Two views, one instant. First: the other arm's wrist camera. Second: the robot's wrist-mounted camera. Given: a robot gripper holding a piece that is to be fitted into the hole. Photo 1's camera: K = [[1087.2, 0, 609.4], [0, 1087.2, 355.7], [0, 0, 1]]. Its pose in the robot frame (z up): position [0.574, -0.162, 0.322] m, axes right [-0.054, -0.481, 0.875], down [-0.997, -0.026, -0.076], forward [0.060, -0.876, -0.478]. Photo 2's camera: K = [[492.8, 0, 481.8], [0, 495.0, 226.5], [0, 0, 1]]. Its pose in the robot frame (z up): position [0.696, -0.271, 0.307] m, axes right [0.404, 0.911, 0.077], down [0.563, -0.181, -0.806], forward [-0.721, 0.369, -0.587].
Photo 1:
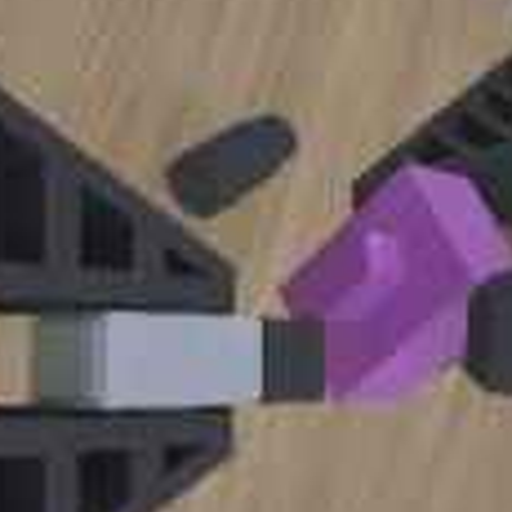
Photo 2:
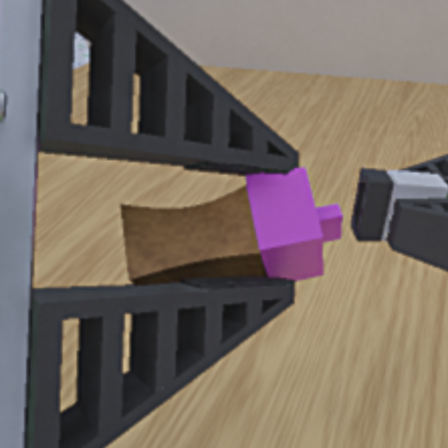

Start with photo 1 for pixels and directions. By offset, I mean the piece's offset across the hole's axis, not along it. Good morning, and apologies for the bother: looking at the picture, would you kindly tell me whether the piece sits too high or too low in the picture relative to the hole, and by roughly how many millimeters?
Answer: Too high, by 9 mm
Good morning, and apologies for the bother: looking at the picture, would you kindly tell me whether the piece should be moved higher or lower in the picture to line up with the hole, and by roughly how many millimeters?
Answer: Lower, by 9 mm
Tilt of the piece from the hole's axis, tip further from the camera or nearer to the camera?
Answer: nearer
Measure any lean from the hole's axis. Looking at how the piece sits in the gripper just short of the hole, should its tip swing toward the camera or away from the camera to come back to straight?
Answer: Its tip should swing 15.4° away from the camera.
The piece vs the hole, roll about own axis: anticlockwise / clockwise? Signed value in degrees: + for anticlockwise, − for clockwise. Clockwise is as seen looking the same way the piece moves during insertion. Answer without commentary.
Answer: -35.0
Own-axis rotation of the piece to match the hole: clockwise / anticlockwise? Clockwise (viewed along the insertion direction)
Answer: anticlockwise
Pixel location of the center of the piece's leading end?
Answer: (336, 282)
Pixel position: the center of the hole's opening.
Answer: (282, 360)
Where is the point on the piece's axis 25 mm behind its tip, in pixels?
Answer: (461, 294)
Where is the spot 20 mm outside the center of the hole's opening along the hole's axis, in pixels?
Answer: (426, 361)
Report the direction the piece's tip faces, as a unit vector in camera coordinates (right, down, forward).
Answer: [-0.47, -0.01, -0.88]
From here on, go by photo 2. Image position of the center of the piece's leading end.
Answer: (339, 220)
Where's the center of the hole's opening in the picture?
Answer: (358, 204)
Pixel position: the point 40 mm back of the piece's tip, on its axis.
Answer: (155, 255)
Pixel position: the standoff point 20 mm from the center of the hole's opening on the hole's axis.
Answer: (279, 200)
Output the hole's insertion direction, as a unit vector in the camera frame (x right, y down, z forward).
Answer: [0.86, 0.03, 0.51]
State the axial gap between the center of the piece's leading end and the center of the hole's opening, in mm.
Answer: 7 mm
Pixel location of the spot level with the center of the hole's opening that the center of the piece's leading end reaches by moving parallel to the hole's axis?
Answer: (366, 221)
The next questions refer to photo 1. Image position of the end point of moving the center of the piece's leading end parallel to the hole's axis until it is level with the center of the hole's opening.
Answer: (283, 279)
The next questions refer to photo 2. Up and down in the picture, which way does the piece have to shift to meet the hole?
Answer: Up
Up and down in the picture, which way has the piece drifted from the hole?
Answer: Down
